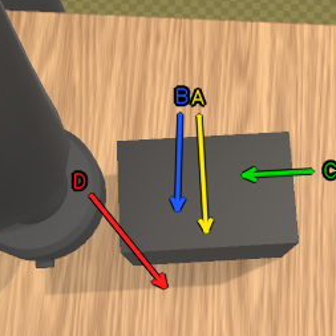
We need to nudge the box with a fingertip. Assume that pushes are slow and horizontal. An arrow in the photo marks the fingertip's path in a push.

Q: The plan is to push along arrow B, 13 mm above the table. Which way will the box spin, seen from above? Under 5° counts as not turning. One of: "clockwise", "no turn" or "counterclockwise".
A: counterclockwise

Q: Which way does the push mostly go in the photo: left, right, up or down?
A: down
